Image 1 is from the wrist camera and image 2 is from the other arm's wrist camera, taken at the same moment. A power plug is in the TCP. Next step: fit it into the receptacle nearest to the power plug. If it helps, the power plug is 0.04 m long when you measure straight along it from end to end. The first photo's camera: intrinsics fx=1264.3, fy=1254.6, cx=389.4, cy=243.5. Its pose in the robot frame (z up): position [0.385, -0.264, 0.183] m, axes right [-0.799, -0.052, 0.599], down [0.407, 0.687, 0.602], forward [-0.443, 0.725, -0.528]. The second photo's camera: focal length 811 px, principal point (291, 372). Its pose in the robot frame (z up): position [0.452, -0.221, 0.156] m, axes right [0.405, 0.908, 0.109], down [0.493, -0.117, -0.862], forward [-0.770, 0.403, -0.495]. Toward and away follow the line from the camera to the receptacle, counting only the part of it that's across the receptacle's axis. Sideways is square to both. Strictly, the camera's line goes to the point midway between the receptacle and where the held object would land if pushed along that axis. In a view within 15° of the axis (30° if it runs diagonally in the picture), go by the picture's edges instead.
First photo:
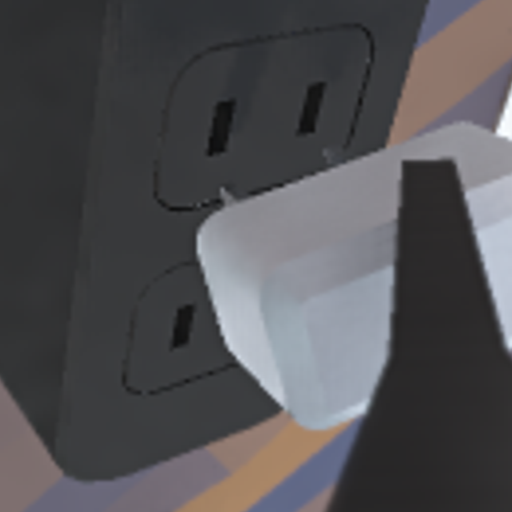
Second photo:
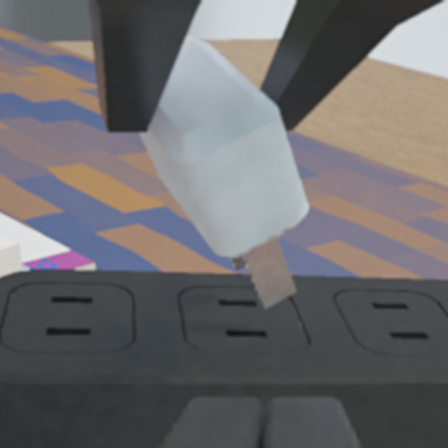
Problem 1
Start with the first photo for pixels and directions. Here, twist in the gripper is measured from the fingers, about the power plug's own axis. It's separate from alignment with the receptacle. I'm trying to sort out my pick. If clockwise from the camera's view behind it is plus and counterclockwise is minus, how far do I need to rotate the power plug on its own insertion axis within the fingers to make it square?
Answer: -3°

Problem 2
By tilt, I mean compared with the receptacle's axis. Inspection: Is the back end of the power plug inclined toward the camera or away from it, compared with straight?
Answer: The back end is inclined 28° toward the camera.

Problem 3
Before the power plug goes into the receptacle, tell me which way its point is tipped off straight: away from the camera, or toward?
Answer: Away

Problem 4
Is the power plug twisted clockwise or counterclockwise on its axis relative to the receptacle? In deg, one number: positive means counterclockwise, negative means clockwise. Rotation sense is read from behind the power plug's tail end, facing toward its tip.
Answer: 14

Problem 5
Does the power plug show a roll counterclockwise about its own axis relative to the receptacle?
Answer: Yes

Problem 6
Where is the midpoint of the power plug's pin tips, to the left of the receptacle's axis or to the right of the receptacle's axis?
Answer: Left

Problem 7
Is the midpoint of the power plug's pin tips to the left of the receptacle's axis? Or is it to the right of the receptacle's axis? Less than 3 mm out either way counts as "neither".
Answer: Left

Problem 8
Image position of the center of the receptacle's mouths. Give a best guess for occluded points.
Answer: (267, 118)

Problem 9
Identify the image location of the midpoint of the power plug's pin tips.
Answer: (284, 190)

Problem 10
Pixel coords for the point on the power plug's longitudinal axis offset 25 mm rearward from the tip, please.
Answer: (378, 252)

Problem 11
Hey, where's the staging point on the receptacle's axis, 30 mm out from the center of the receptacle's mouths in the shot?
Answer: (426, 276)

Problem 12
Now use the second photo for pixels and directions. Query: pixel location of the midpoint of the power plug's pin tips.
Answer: (264, 280)

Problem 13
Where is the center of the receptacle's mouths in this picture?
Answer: (242, 317)

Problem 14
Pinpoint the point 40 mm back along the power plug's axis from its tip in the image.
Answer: (186, 81)

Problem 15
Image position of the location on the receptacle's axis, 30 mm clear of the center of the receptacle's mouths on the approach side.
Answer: (255, 159)

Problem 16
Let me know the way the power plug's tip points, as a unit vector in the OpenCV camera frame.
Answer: [0.26, 0.63, 0.73]

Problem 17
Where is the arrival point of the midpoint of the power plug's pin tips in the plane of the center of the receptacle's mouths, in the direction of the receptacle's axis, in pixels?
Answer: (260, 325)

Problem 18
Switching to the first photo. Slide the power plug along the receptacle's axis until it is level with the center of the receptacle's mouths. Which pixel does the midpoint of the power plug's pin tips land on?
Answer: (240, 144)

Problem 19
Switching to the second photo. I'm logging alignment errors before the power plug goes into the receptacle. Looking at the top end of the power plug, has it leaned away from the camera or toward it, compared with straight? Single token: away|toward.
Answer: toward

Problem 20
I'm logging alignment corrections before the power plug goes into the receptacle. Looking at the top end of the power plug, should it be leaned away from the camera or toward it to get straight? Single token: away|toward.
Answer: away
